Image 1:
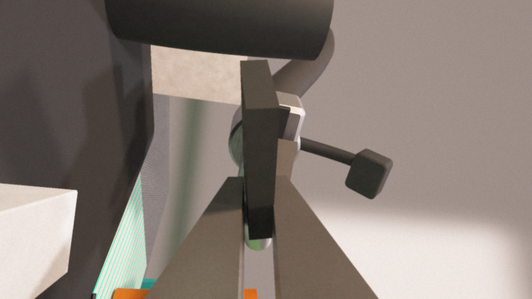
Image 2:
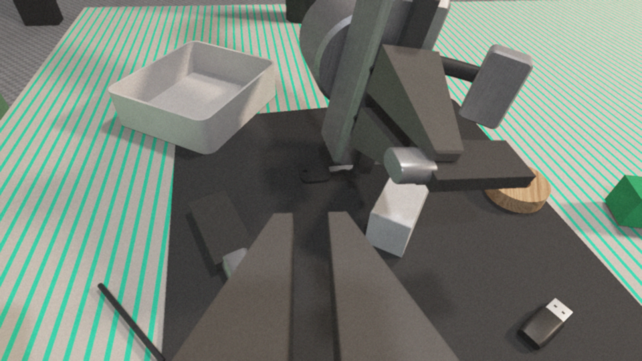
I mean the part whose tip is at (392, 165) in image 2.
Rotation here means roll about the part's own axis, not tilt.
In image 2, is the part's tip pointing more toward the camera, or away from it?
Toward
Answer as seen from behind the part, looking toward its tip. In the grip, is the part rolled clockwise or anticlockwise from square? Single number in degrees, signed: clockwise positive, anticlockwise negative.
-5
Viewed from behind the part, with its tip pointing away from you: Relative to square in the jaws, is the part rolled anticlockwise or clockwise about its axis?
Anticlockwise
